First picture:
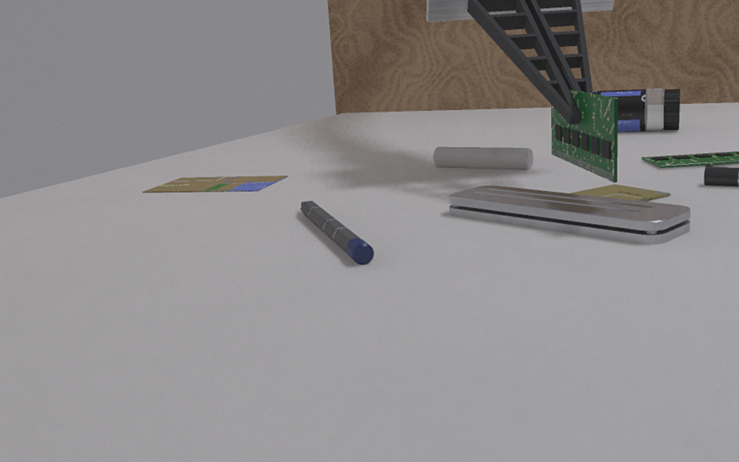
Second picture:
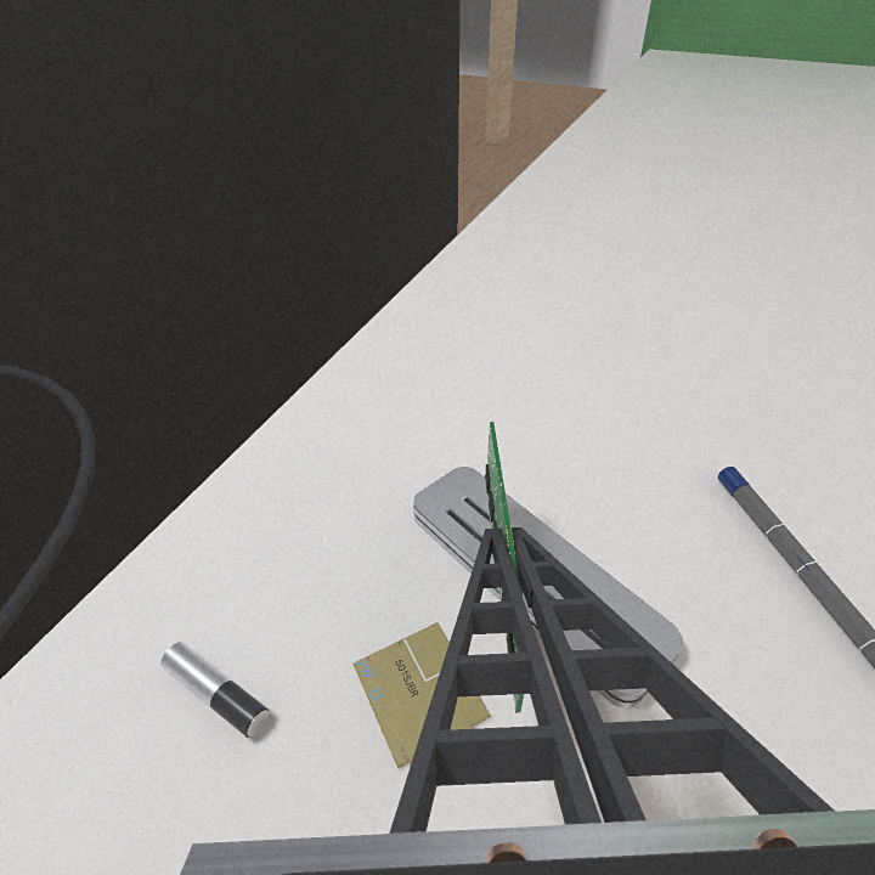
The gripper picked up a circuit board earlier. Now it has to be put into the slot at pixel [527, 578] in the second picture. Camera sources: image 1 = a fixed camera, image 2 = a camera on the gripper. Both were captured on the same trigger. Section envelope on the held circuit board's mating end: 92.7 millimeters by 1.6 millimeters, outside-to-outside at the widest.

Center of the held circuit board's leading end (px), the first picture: x=580, y=167
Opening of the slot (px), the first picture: x=562, y=197
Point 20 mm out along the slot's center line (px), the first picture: x=562, y=157
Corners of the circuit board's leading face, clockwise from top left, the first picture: x=552, y=155, x=555, y=155, x=615, y=181, x=611, y=181
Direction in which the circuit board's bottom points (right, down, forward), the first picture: [0.06, 0.97, 0.23]
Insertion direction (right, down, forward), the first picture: [0.06, 0.97, 0.23]
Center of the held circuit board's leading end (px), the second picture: x=500, y=582
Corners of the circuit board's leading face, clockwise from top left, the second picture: x=486, y=491, x=489, y=491, x=519, y=705, x=514, y=705
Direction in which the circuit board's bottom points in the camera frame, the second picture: [0.01, 0.73, 0.68]
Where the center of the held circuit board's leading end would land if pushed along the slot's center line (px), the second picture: x=498, y=601
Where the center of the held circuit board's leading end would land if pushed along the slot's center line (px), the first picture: x=580, y=191

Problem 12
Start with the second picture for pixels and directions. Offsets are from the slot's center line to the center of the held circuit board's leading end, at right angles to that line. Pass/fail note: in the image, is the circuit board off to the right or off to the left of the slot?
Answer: Off to the left

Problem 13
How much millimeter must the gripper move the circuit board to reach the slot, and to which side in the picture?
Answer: 9.8 mm to the right

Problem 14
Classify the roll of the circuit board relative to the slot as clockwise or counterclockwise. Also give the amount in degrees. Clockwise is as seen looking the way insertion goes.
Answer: 39 degrees clockwise

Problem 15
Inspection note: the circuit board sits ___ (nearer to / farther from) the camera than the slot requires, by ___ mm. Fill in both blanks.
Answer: Nearer to, 12.0 mm

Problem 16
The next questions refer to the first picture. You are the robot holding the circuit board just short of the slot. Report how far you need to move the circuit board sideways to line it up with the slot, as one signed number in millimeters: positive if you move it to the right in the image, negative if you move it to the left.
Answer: -8.9 mm
